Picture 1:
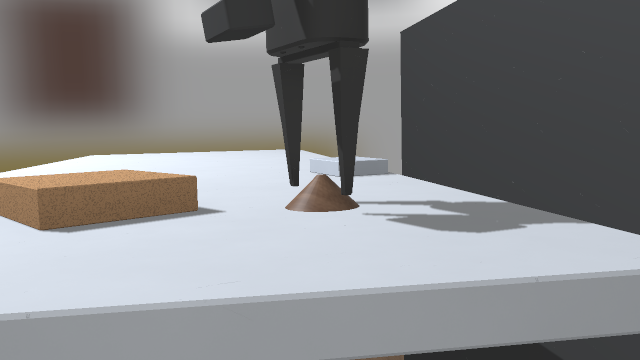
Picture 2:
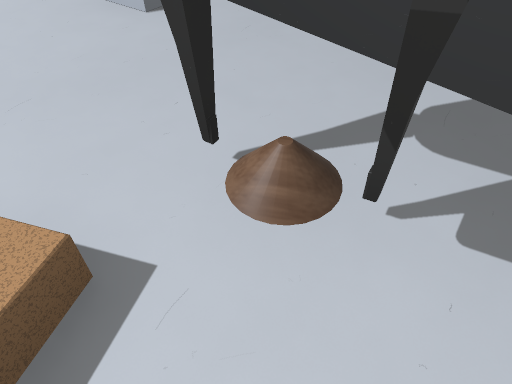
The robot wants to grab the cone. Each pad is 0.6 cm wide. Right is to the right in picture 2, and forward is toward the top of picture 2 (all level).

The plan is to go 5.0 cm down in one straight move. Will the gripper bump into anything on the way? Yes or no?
Yes
